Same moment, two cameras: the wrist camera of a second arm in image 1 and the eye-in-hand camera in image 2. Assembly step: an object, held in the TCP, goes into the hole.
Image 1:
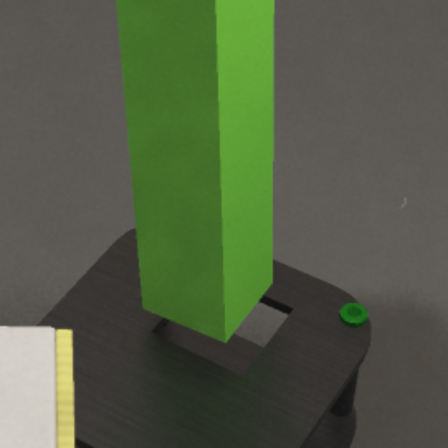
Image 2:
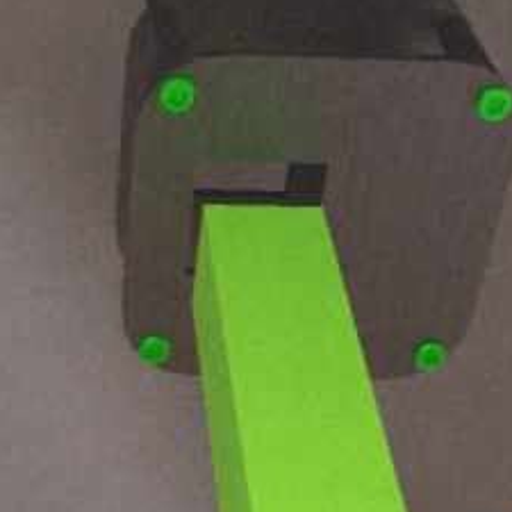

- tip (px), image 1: (207, 295)
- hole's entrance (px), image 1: (222, 320)
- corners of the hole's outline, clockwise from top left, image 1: (204, 269), (293, 308), (242, 375), (150, 332)
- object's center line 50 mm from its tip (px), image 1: (199, 76)
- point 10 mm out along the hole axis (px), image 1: (224, 283)
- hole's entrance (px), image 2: (254, 221)
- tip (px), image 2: (255, 256)
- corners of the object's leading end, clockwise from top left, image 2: (203, 204), (322, 207), (303, 305), (191, 303)
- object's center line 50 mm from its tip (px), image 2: (300, 483)
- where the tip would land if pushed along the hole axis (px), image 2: (251, 240)
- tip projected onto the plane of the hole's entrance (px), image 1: (207, 313)

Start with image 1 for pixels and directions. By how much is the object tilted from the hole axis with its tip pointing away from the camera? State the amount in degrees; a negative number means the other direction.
-1

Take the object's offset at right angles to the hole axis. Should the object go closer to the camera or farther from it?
Closer

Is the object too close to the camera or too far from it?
Too far
